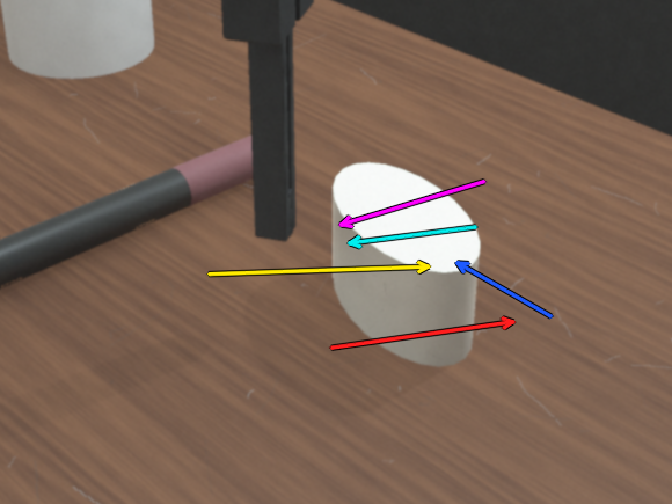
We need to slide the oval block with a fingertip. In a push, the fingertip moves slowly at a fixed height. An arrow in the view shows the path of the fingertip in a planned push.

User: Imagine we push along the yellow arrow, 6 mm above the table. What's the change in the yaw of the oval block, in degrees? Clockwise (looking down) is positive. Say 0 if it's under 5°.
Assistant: 47

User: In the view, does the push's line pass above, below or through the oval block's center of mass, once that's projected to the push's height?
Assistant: Above it

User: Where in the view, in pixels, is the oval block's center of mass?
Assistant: [402, 260]

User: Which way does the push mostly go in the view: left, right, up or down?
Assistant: right

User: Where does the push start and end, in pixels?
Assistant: From [209, 274] to [428, 266]
